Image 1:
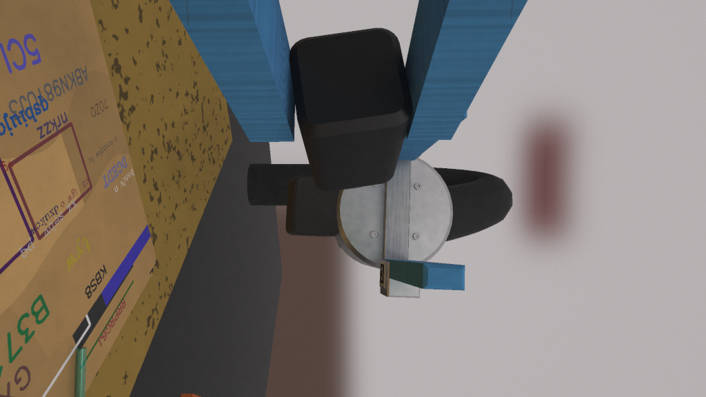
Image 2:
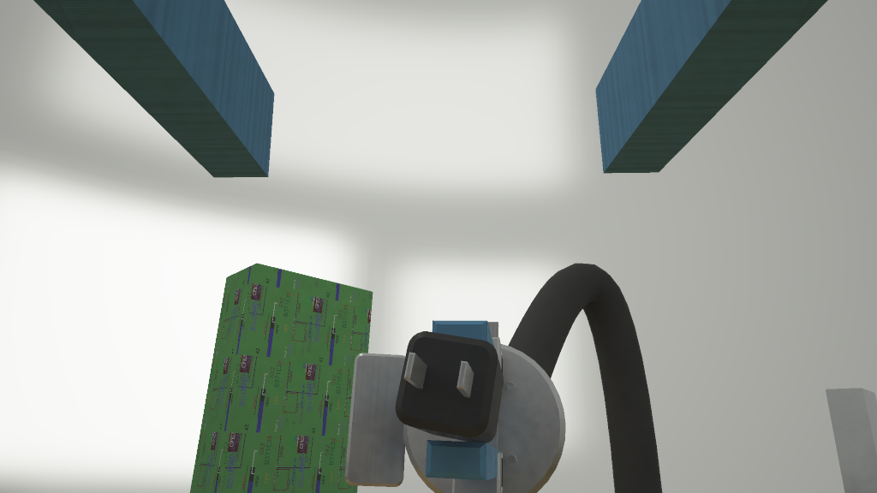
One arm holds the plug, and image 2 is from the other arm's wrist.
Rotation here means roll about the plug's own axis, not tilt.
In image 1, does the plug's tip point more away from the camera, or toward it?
away

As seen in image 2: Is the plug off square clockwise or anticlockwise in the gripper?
clockwise

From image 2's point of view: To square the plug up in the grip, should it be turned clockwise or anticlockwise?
anticlockwise

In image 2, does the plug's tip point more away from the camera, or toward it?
toward
